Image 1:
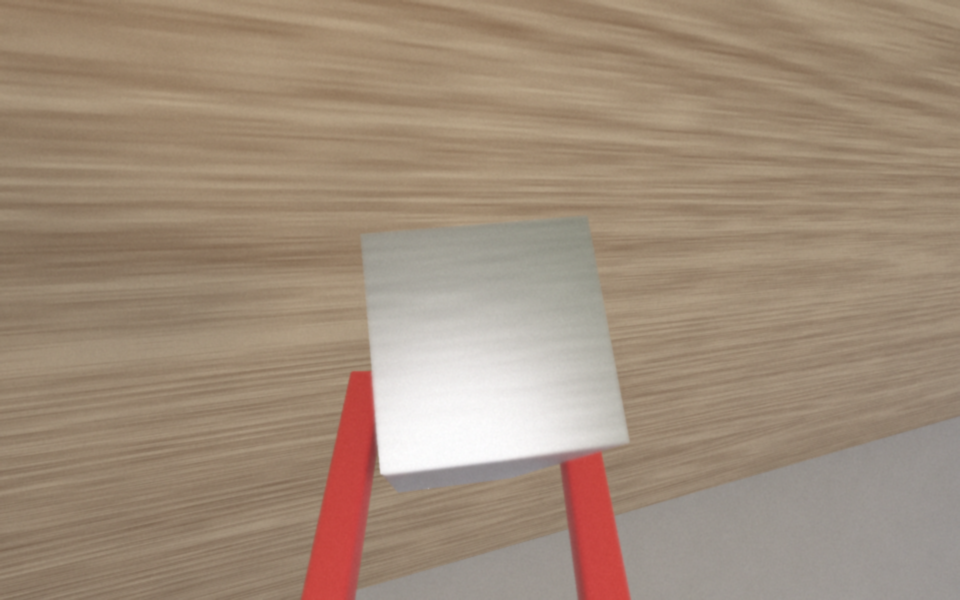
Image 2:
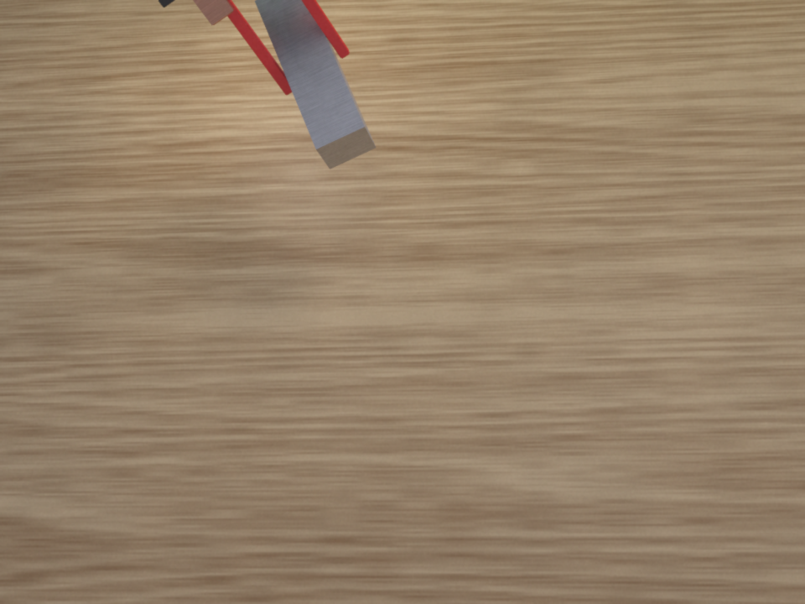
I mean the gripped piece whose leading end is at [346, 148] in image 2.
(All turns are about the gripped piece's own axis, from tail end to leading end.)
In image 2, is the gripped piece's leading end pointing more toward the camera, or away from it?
Toward

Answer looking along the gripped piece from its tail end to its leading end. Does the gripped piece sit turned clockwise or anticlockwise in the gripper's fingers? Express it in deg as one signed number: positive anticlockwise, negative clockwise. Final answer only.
7
